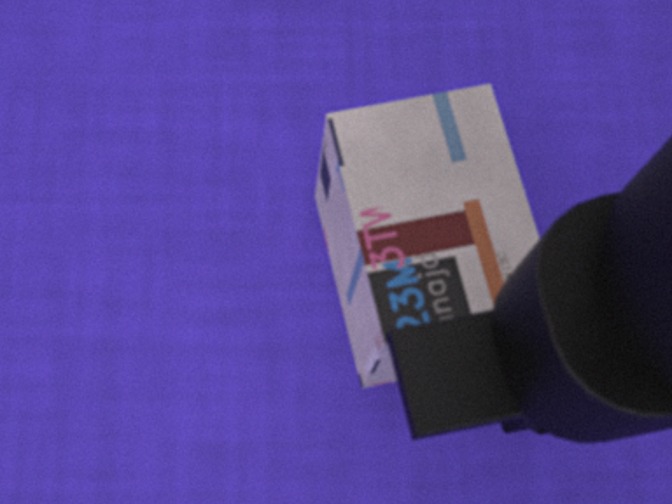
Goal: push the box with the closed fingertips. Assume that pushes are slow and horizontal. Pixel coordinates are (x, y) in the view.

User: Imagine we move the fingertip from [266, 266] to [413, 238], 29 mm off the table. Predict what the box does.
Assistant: It slides along with almost no turn.
